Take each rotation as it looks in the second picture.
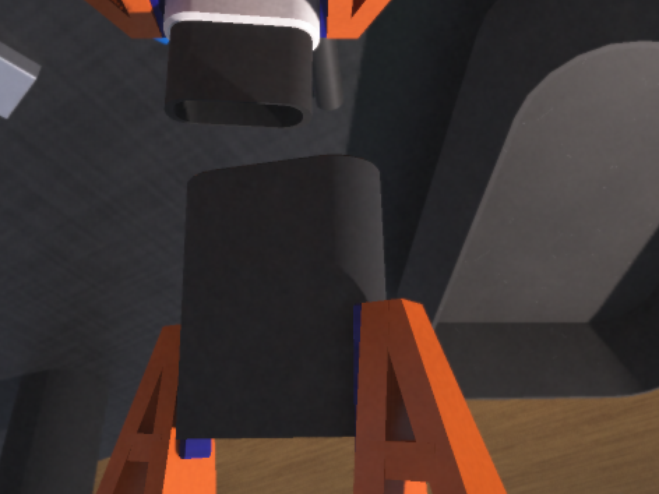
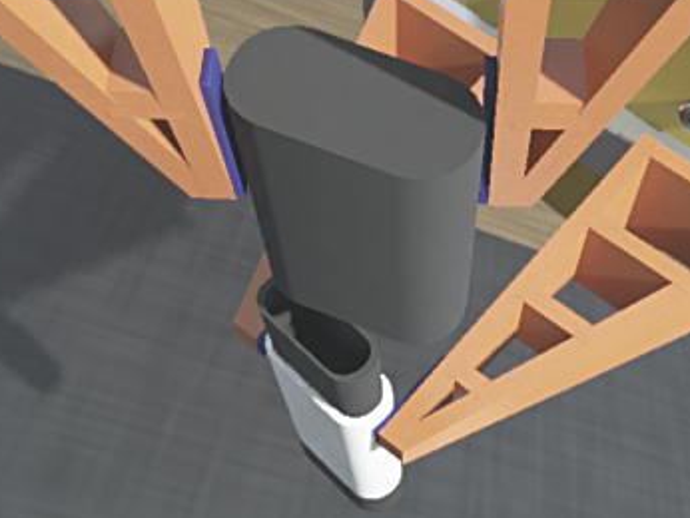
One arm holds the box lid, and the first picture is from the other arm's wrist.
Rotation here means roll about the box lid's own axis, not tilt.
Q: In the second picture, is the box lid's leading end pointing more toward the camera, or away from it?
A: away

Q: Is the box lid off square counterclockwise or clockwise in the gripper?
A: clockwise

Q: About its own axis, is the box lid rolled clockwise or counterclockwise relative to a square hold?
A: clockwise
